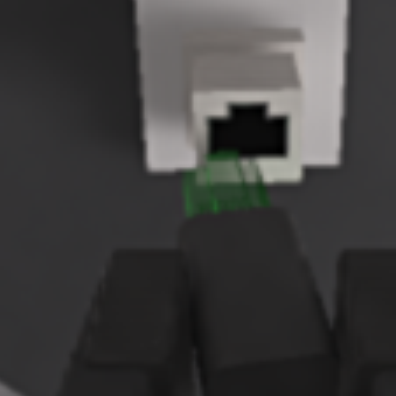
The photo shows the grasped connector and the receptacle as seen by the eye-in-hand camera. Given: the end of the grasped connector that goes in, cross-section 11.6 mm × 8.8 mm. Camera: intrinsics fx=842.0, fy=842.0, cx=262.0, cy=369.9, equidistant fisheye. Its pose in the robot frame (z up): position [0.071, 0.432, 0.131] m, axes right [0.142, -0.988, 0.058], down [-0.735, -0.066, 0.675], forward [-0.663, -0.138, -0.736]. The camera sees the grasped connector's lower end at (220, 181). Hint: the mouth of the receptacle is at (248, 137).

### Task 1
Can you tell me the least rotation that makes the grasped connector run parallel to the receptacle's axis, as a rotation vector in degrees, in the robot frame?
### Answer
[-8, 5, 0]

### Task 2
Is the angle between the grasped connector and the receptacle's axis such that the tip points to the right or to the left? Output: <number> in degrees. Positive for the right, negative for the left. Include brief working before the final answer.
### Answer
Tip at (220, 181)
30 mm back along its center line: (253, 311)
If it were straight, that would be at (224, 296)
The difference has a component of 27.9 px to the right
At about 7.68 px/mm, that's 27.9 / 7.68 = 3.6 mm
Its rear end leans asin(3.6 / 30) = 7° that way, so its tip points to the left
=> -7

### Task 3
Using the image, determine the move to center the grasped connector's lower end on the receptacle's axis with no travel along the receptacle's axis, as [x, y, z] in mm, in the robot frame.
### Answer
[6.6, -3.7, 0.0]

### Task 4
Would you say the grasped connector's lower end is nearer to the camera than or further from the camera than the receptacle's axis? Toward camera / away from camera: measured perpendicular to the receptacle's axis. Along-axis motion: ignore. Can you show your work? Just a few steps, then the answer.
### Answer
Tip at (220, 181), receptacle at (248, 137)
Gap along the axis ≈ 3.1 mm
Pushed straight in, it lands at (220, 171)
Its miss has a component of 32.1 px further from the camera
Scale that way ≈ 5.51 px/mm
Offset = 32.1 / 5.51 = 5.8 mm
=> further

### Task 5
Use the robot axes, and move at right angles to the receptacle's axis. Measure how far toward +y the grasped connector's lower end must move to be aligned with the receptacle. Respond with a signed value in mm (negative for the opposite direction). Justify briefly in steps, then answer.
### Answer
Move to the right ≈ 4.8 mm, along [0.18, -0.98, 0.00]
Move further from the camera ≈ -5.8 mm, along [-0.98, -0.18, 0.00]
y: 4.8 × -0.98 + -5.8 × -0.18 = -3.7 mm
=> -3.7

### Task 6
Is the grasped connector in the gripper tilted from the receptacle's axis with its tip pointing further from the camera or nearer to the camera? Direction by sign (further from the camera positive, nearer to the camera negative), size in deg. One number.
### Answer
-6

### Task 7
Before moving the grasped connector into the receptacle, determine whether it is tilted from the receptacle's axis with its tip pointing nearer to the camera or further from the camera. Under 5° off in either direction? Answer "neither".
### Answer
nearer
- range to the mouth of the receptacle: 13.4 cm
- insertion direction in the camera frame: [-0.06, -0.67, 0.74]
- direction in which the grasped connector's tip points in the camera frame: [-0.18, -0.74, 0.65]
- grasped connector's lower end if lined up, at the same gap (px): (249, 146)
